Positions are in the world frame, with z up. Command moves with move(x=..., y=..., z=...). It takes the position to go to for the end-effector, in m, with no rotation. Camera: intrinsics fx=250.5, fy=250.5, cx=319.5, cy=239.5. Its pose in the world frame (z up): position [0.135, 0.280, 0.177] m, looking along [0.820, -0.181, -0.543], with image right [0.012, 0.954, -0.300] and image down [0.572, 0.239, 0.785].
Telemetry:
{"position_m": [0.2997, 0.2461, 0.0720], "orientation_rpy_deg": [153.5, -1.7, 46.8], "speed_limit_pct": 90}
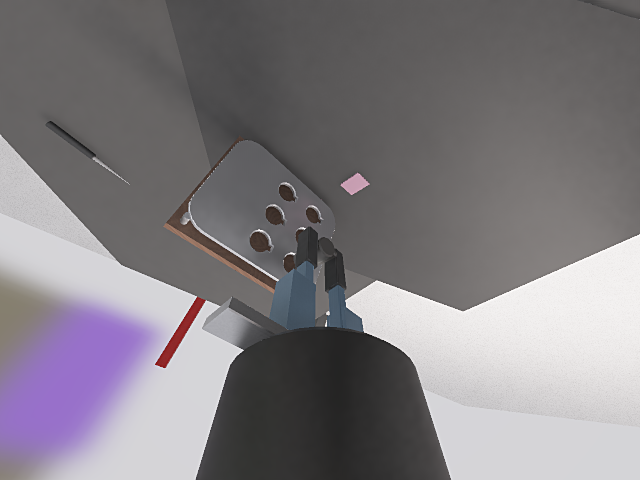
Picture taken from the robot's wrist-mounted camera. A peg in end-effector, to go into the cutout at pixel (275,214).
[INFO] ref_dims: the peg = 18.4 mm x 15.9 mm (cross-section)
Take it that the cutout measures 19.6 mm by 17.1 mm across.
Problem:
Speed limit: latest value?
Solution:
90%
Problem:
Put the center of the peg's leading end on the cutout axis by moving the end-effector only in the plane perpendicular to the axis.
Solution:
move(x=0.2756, y=0.2207, z=0.0446)
